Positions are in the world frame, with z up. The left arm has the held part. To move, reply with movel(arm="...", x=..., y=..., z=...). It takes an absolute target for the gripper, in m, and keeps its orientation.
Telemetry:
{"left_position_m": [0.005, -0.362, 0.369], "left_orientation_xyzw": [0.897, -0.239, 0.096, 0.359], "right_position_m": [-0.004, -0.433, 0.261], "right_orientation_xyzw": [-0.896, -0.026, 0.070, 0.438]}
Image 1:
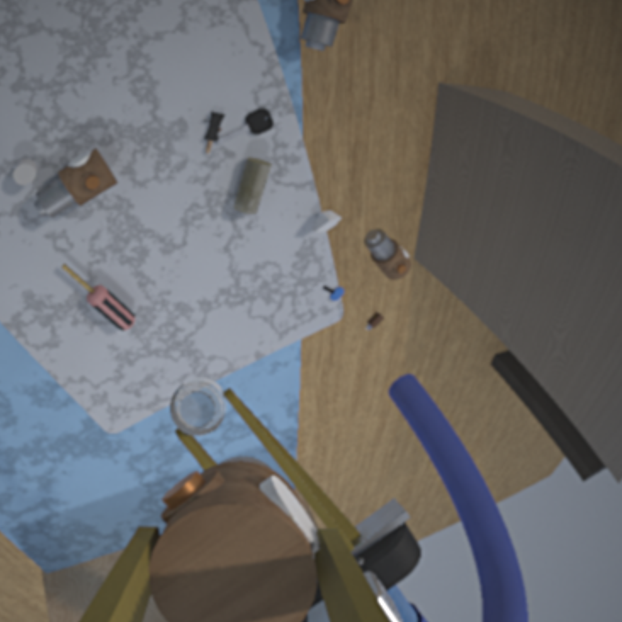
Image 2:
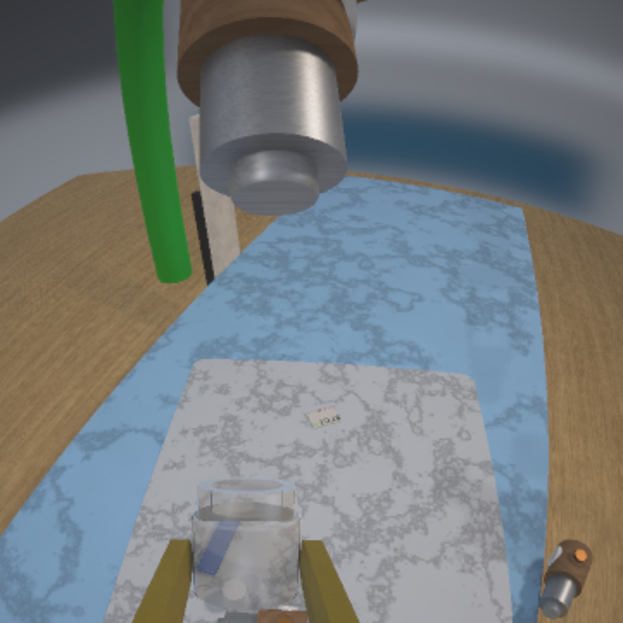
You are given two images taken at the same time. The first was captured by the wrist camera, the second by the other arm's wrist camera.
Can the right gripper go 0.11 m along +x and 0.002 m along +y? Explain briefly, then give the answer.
Now at [-0.004, -0.433, 0.261]
Move by [0.110, 0.002, 0.000]
x: -0.004 + 0.110 = 0.106
y: -0.433 + 0.002 = -0.431
z: 0.261 + 0.000 = 0.261
So: movel(arm="right", x=0.106, y=-0.431, z=0.261)
